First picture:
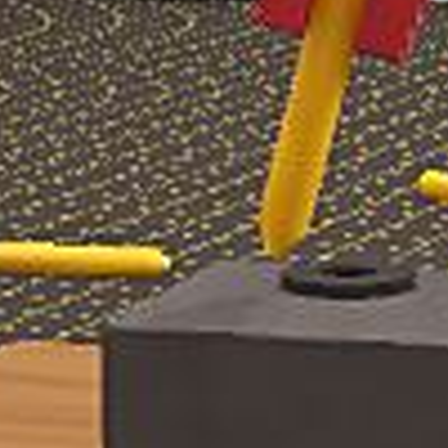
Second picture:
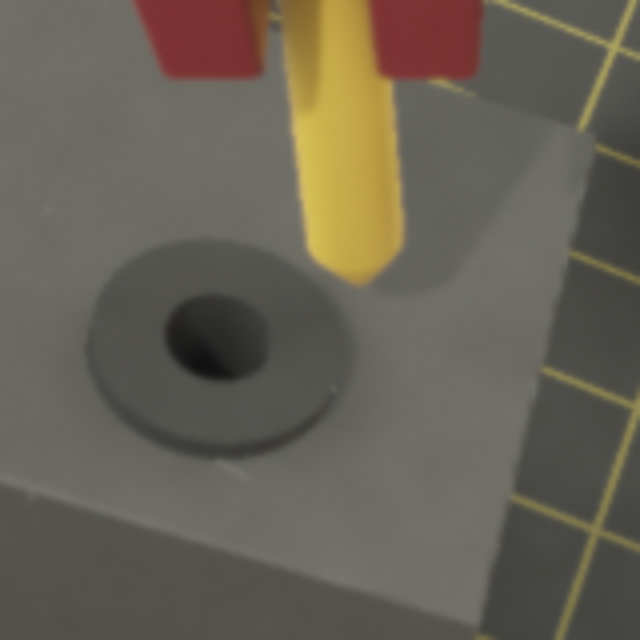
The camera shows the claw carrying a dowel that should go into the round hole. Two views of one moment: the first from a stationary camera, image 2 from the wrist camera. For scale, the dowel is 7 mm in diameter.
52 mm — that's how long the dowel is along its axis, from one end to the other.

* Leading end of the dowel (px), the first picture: [274, 255]
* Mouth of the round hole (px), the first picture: [348, 271]
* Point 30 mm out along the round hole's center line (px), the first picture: [347, 56]
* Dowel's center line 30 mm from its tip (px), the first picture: [329, 47]
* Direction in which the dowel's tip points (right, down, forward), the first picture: [-0.23, 0.92, 0.31]
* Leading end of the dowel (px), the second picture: [359, 276]
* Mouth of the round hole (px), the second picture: [218, 337]
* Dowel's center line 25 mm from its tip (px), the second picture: [334, 24]
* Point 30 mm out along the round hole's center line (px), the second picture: [285, 61]
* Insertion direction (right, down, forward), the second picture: [-0.26, 0.62, 0.74]
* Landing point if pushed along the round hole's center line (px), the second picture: [351, 301]
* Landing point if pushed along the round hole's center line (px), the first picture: [274, 277]
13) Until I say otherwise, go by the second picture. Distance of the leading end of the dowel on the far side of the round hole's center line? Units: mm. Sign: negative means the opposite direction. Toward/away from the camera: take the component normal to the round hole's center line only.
7
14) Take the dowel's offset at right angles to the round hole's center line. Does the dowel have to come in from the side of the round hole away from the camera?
Yes
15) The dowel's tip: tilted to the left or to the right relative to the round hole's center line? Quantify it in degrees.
Right, 15 degrees
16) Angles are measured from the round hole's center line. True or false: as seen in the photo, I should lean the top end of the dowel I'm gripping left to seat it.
False
